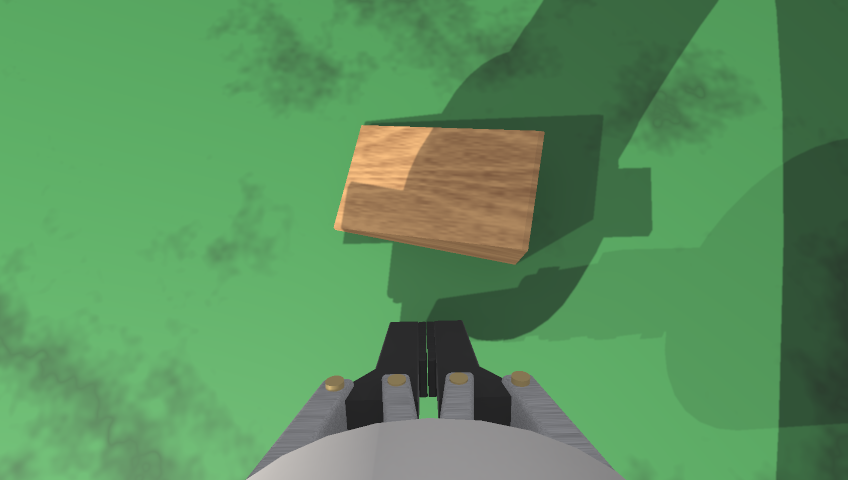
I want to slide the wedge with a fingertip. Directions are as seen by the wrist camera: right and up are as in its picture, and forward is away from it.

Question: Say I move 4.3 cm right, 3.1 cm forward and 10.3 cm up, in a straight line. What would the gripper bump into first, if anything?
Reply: The wedge

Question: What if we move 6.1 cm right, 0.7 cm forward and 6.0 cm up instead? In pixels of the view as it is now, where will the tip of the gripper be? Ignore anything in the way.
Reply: (599, 161)

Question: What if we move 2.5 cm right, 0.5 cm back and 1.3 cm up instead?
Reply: (504, 301)
